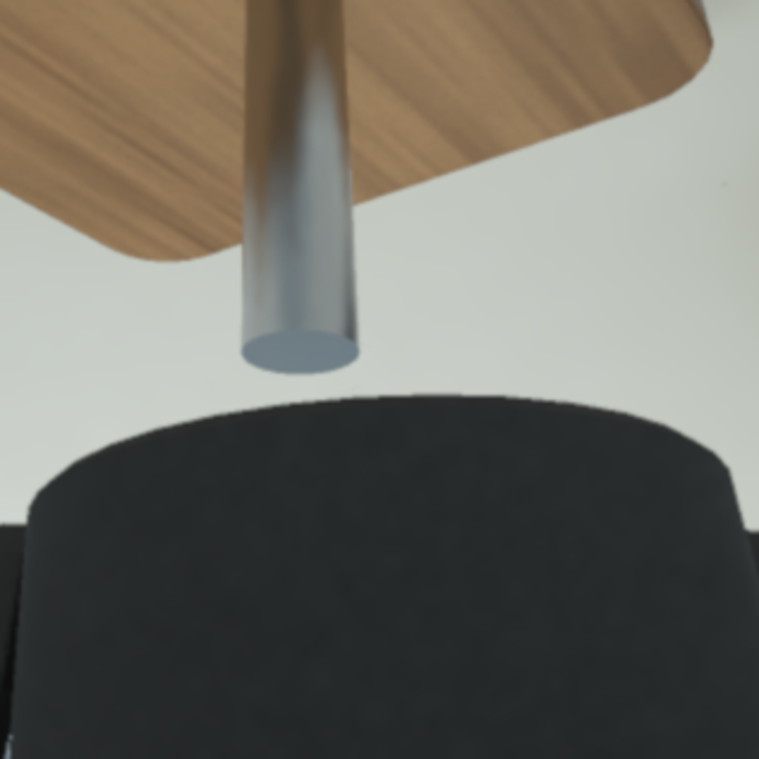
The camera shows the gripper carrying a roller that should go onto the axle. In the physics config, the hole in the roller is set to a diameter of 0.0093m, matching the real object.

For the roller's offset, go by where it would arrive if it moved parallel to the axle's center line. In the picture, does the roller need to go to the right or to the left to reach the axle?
It needs to go to the left.

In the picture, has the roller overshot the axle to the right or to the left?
It has overshot to the right.

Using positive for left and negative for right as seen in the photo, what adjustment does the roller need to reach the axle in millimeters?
+4.0 mm

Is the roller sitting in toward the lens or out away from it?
in

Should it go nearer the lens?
No

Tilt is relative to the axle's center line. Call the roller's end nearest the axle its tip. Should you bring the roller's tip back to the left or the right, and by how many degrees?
The right, 2°
